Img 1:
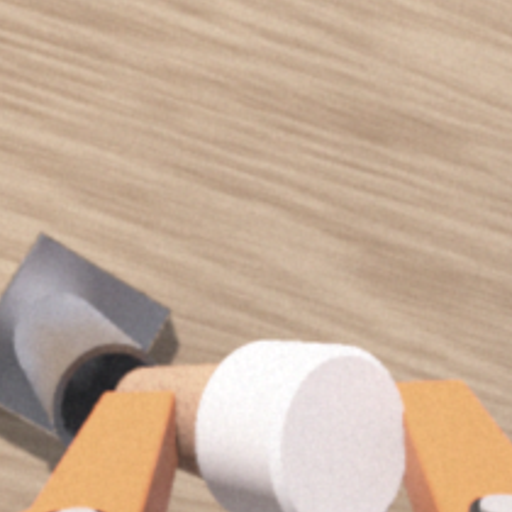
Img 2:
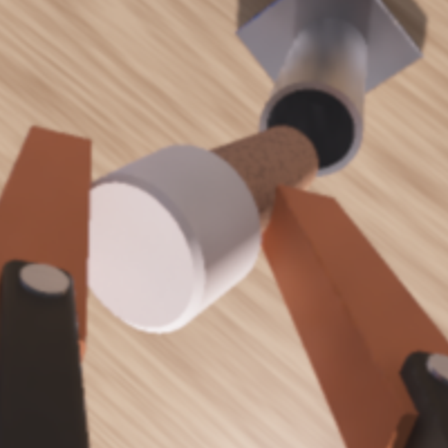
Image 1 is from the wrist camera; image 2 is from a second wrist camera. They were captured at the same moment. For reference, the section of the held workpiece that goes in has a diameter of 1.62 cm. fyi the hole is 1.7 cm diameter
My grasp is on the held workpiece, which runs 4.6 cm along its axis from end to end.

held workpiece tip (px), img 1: (145, 409)
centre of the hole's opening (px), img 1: (112, 404)
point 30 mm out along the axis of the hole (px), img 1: (150, 451)
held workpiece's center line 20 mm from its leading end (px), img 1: (220, 422)
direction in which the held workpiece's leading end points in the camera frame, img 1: [-0.60, 0.18, 0.78]
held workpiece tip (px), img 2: (285, 159)
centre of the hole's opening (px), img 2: (309, 130)
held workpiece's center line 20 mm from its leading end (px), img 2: (229, 194)
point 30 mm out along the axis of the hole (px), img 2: (295, 189)
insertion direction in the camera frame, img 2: [0.33, -0.25, 0.91]
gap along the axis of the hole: 14 mm
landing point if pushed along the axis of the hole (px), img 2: (293, 133)
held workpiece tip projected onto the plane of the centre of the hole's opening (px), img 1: (127, 390)
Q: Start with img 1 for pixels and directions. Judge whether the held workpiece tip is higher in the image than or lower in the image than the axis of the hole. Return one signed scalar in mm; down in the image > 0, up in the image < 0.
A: -2
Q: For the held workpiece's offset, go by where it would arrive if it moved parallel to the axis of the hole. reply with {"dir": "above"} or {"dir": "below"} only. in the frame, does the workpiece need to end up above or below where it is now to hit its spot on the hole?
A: {"dir": "below"}
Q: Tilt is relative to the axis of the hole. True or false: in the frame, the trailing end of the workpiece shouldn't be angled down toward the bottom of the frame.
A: False
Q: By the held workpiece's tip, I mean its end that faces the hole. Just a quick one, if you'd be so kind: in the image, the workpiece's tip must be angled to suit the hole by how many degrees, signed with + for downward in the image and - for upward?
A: -5.7°
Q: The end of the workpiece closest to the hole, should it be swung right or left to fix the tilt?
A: It should be swung right.
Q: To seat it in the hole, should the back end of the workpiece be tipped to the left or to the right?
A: left
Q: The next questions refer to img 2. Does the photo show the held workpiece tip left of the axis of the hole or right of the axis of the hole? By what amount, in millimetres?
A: 3 mm left
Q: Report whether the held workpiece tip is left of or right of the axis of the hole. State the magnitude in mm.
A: 3 mm left
